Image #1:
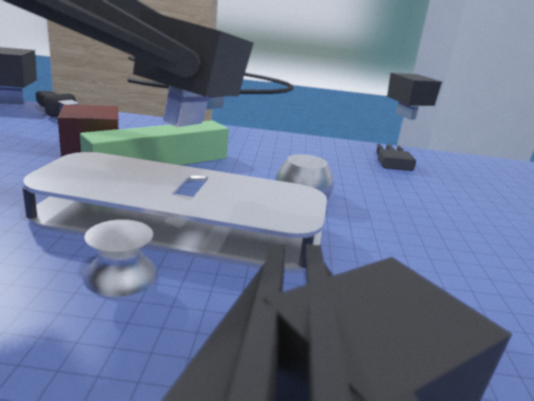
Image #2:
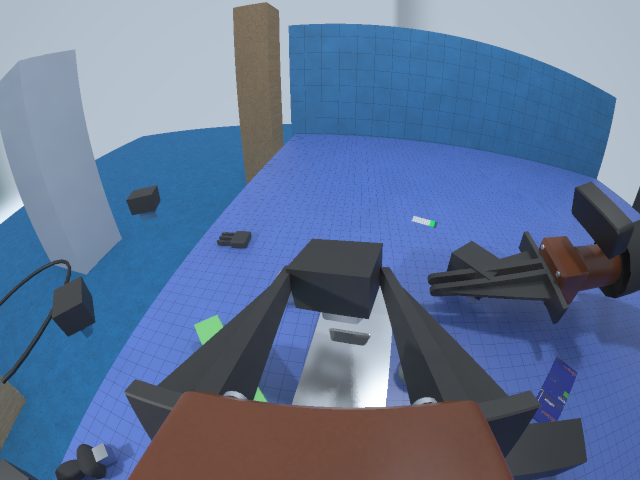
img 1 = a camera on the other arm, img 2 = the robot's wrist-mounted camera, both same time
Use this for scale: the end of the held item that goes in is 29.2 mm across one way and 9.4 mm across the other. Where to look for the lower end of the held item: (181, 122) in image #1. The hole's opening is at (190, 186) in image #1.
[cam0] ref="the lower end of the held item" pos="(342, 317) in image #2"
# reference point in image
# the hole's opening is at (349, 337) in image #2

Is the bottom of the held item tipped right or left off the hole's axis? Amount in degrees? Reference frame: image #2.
right, 7°
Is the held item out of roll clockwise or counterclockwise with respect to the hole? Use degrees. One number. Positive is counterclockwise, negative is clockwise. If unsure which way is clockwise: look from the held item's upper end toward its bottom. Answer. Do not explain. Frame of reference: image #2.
-7
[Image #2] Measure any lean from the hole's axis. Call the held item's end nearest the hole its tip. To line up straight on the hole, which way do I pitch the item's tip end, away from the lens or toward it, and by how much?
Away from the lens, 9°
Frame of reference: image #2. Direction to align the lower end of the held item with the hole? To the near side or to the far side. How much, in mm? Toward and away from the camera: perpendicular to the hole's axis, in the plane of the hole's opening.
far side, 6.2 mm
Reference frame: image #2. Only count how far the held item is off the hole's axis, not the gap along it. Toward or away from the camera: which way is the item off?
Toward the camera
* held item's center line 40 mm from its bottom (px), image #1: (200, 36)
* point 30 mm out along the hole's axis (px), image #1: (191, 126)
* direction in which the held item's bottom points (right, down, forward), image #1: [-0.26, 0.92, 0.29]
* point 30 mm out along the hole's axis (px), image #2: (352, 310)
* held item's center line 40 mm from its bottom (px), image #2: (337, 261)
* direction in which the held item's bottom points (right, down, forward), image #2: [0.11, 0.90, 0.42]
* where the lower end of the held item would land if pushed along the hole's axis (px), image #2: (339, 343)
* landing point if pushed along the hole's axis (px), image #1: (180, 180)
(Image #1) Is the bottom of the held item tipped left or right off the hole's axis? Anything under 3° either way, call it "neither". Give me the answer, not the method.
left
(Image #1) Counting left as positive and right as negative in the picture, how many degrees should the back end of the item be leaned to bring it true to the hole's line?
10°
